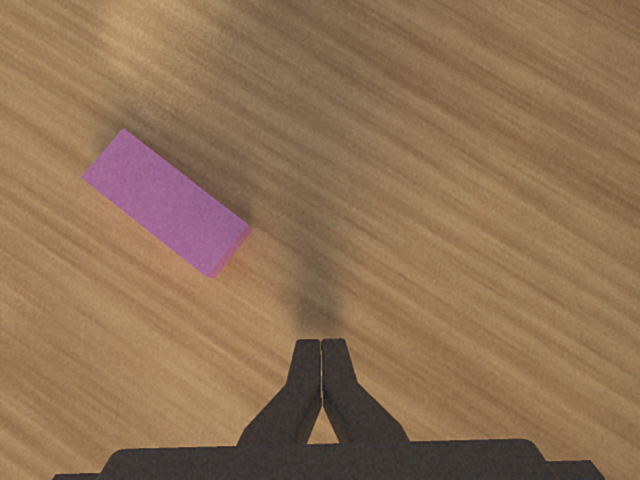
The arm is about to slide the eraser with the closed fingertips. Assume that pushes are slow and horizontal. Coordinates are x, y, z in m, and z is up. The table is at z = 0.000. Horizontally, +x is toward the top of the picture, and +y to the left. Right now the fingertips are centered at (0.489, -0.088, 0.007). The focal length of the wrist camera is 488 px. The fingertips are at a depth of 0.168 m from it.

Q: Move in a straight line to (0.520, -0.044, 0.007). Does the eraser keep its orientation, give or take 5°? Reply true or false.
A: false

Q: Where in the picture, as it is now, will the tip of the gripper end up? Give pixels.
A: (195, 264)

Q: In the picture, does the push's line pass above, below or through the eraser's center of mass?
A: Below it

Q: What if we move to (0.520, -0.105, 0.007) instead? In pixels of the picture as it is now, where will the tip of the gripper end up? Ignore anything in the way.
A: (367, 264)

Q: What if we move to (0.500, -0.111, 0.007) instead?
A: (387, 320)

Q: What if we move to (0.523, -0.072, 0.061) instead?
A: (254, 231)
